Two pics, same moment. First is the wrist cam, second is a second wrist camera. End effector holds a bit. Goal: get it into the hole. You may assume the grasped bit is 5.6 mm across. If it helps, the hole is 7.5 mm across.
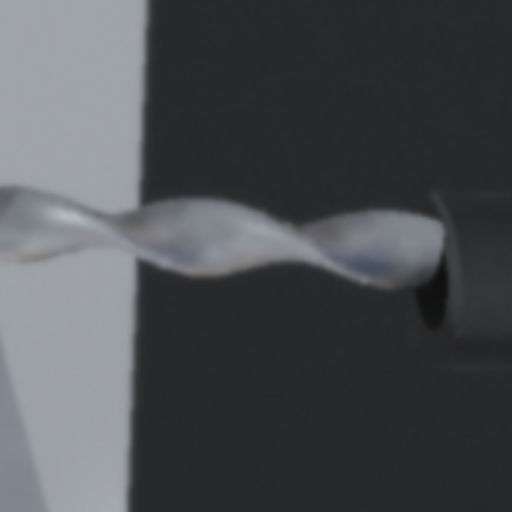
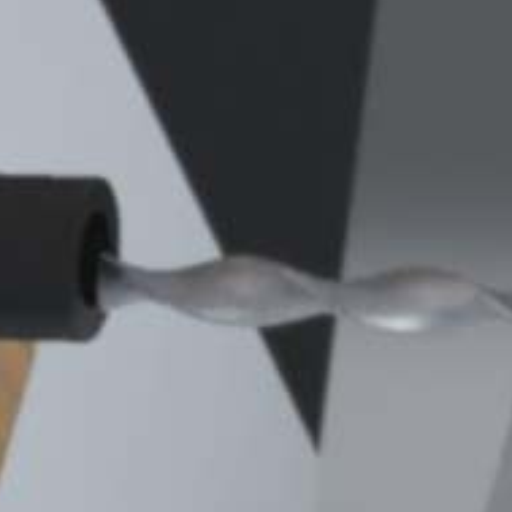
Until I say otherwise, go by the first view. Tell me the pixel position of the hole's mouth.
(430, 278)
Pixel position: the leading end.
(433, 252)
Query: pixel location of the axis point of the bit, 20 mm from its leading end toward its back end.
(162, 234)
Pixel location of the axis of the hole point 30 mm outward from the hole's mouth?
(25, 267)
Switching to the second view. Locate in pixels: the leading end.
(103, 282)
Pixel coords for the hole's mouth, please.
(94, 258)
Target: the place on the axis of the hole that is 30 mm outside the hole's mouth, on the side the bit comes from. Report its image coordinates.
(483, 269)
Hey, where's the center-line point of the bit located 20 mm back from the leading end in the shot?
(360, 298)
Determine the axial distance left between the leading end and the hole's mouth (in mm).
0.3
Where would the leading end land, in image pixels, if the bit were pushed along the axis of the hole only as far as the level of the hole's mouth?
(99, 282)
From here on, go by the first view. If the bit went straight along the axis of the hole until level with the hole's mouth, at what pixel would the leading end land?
(436, 252)
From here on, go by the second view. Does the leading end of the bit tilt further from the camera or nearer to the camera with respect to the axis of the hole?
Nearer
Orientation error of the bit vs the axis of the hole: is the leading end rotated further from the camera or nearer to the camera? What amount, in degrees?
2° nearer
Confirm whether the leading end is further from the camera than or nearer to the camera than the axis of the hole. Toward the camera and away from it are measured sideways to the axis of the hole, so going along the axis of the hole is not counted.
Further
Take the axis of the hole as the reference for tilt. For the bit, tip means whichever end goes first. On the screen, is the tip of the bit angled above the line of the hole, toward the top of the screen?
Yes
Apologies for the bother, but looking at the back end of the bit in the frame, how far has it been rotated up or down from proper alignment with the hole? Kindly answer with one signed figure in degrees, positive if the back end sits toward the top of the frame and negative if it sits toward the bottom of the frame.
-2°
